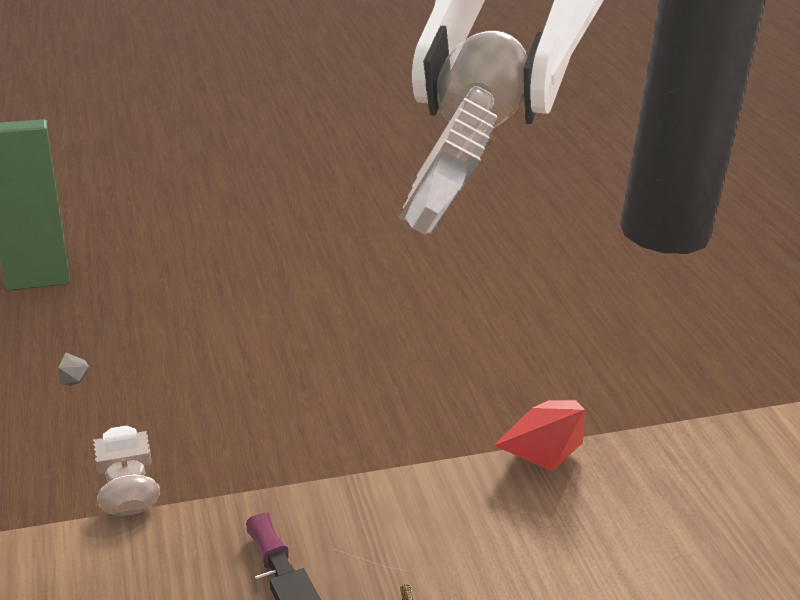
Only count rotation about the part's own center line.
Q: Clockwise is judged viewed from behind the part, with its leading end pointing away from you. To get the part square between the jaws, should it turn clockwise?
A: yes
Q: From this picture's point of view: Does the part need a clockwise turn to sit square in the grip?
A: no
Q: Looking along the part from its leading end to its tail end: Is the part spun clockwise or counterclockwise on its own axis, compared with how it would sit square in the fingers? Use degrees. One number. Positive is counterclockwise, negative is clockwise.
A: -30
